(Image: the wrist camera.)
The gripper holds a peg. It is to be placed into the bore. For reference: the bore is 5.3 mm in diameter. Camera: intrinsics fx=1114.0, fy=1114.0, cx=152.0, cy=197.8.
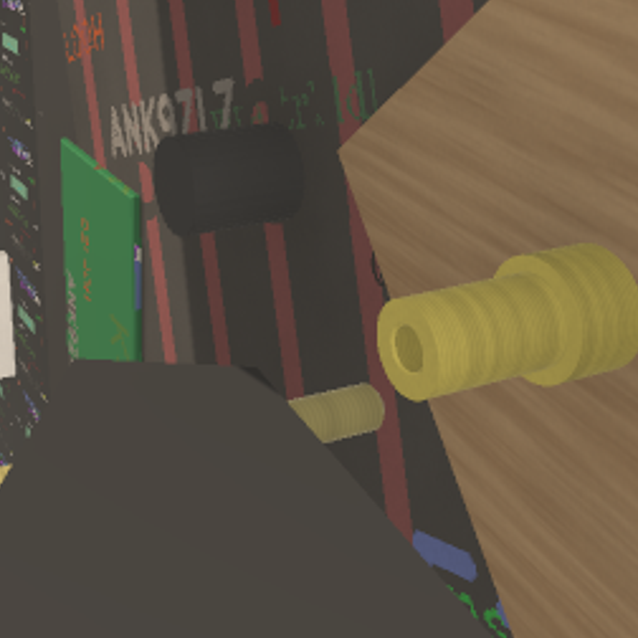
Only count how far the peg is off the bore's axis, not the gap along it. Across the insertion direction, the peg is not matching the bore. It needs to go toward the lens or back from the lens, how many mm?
Back from the lens, 6.1 mm.
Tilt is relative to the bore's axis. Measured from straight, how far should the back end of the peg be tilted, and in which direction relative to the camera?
5°, away from the camera
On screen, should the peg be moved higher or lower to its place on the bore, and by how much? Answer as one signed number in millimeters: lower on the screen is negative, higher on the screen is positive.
+4.9 mm
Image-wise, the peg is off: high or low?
Low
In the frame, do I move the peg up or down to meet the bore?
up
